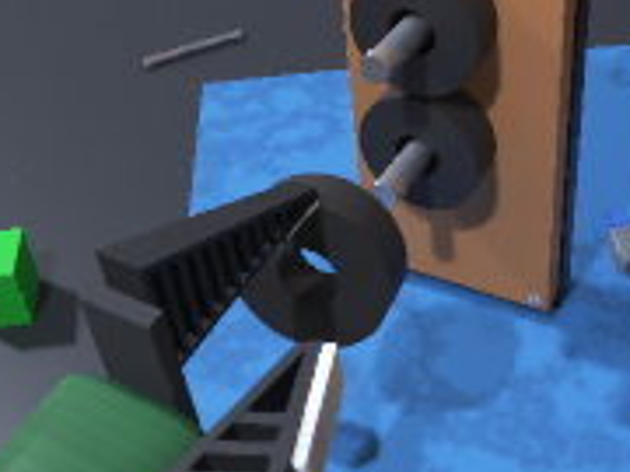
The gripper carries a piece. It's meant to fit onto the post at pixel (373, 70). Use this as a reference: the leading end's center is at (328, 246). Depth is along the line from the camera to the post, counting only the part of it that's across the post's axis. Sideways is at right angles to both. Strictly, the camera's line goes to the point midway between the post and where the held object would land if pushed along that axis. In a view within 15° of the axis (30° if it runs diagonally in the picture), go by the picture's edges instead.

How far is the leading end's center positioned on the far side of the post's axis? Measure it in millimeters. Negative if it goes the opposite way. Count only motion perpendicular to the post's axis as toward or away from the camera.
+16.5
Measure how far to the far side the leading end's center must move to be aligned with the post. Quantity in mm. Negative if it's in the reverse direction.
-16.5
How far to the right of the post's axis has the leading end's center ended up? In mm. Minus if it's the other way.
+27.0
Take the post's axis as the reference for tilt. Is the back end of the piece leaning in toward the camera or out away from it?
toward
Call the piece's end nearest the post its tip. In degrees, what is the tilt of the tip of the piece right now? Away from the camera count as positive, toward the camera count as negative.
+15°
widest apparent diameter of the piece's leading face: 166 px
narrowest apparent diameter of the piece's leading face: 130 px
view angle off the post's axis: 43°
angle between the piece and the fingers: 15°
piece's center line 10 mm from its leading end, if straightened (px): (311, 267)
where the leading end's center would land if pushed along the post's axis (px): (408, 150)
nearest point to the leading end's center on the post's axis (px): (284, 160)
